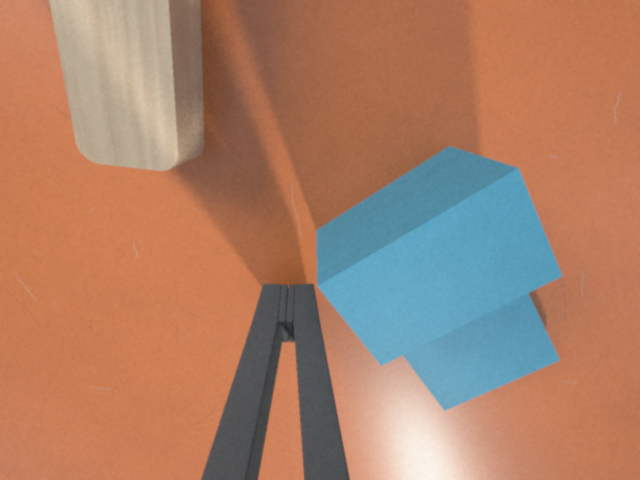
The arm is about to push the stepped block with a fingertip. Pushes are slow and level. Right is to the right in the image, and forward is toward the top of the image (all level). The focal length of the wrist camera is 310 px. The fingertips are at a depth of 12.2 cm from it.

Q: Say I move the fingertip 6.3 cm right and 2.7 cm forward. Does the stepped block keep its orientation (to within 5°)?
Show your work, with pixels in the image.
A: The push goes from (289, 296) to (462, 231).
In the image, it goes mostly right.
The center of mass is at (435, 280). Projected to the push's height, it's at (428, 269).
The push's line passes above the center of mass.
Pushing right, above the center of mass, turns it clockwise.
Answer: No.

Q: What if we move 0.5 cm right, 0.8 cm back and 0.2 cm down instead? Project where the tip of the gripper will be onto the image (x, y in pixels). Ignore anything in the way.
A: (302, 309)

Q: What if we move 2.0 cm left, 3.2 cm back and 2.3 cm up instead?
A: (234, 405)

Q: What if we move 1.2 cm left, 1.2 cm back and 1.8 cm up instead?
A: (254, 354)

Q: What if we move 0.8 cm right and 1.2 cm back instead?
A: (310, 321)

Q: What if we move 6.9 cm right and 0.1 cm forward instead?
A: (464, 293)
